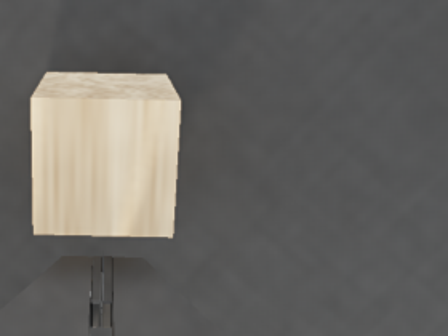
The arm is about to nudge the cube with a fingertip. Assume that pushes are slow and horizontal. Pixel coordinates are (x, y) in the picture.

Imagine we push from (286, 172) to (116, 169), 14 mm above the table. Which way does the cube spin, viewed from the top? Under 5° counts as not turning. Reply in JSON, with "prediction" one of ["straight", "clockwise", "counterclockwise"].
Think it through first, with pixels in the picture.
In the picture, it goes mostly left.
The center of mass is at (104, 148).
The push's line passes below the center of mass.
Pushing left, below the center of mass, turns it clockwise.
Answer: {"prediction": "clockwise"}
